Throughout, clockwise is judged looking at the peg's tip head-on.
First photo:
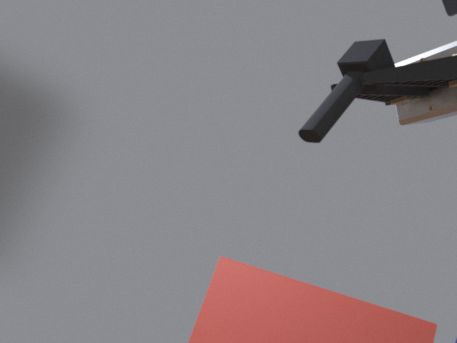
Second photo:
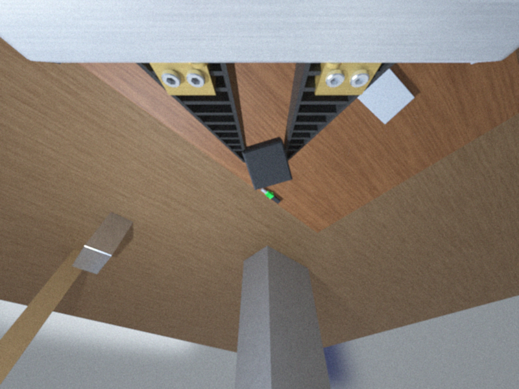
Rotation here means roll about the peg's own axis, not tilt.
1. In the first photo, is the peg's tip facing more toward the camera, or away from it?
toward
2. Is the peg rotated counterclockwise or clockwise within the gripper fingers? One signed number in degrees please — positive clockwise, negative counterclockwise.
17
